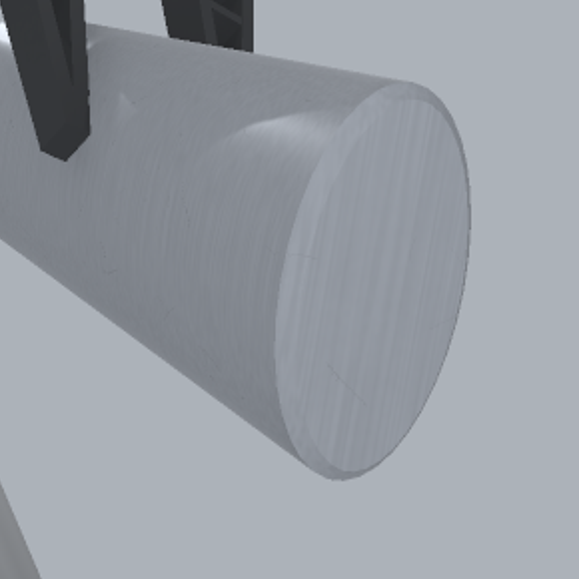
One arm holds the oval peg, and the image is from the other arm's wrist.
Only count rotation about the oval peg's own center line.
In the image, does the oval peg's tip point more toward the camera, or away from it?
toward
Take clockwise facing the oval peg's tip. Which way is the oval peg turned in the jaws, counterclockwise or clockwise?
counterclockwise
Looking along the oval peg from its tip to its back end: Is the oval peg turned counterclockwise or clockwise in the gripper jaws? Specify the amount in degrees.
counterclockwise, 17°
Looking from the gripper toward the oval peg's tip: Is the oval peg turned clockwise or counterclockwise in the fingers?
clockwise
